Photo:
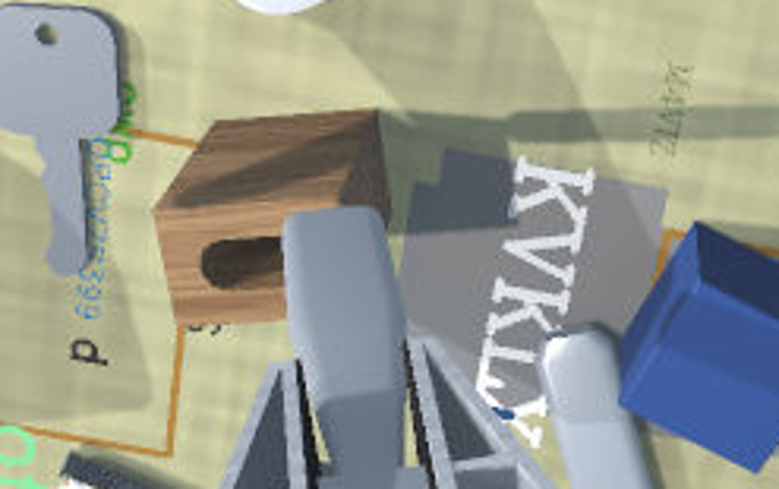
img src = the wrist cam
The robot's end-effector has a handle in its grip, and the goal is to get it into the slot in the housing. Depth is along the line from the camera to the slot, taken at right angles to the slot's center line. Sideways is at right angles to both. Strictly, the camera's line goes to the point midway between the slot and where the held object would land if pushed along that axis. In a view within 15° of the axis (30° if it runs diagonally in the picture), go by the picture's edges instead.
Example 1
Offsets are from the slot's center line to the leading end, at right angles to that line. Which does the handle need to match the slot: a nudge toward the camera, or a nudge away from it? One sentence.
It needs a nudge away from the camera.
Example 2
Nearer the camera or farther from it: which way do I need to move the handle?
Farther from it.
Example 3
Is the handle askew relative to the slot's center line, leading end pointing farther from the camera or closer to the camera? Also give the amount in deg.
Farther, 10 degrees
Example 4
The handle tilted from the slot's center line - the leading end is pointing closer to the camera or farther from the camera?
Farther
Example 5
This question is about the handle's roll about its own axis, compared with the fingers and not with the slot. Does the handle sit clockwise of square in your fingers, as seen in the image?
Yes
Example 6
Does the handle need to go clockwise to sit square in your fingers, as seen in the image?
No
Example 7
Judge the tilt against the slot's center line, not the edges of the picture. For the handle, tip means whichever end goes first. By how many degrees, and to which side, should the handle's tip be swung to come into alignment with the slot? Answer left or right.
9 degrees, right
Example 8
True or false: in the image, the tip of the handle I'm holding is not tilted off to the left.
False
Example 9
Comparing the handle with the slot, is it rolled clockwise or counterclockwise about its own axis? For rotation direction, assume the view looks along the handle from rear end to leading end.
Clockwise
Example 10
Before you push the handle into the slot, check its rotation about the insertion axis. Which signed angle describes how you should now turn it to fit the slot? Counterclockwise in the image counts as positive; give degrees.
+4°
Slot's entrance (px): (255, 263)
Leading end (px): (331, 219)
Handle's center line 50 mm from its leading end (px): (351, 348)
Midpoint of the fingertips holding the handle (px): (360, 409)
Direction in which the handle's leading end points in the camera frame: [-0.17, -0.32, 0.93]
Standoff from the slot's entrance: 6.1 mm
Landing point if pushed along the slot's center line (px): (338, 204)
